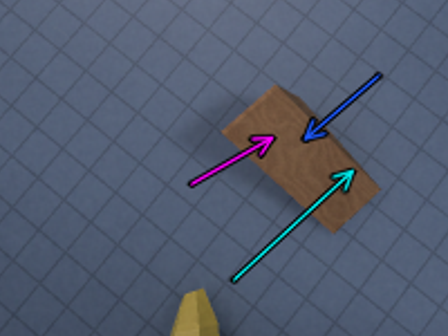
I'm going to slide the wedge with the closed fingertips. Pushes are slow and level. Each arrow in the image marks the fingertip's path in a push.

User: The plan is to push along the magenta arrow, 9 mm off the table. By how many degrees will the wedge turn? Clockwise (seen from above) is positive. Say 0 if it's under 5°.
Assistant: 43
